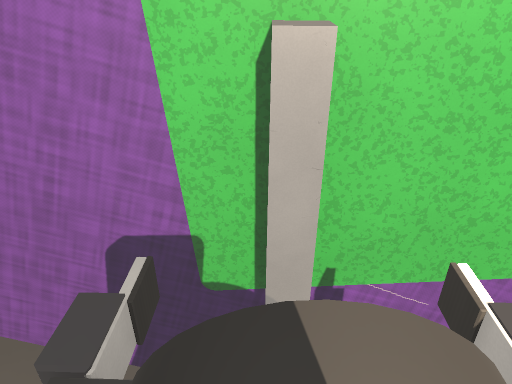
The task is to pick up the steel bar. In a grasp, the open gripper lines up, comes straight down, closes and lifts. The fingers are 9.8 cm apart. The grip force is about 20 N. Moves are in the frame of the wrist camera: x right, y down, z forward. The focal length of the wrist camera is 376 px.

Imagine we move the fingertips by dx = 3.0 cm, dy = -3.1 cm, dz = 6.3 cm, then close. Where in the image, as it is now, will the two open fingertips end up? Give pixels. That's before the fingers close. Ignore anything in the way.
(247, 188) and (440, 191)

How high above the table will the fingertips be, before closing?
1.7 cm

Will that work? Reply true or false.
true
